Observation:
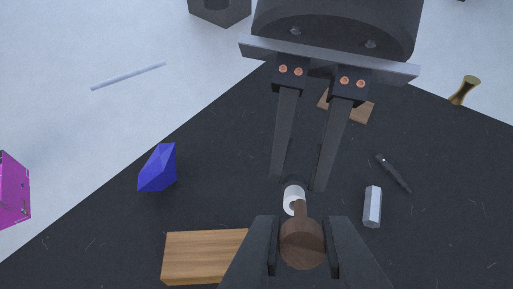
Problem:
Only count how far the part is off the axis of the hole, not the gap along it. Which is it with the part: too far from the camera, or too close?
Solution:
Too close to the camera, 10 mm.

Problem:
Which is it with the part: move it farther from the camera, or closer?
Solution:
Move it farther from the camera, 10 mm.

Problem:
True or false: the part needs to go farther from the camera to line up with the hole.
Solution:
True

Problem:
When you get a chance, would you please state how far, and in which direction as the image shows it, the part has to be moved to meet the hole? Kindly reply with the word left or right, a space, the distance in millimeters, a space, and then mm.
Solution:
left 2 mm

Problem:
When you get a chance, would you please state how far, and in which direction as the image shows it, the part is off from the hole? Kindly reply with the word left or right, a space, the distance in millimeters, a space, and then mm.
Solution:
right 2 mm

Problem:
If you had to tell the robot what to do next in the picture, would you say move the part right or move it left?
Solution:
I'd say move it left.
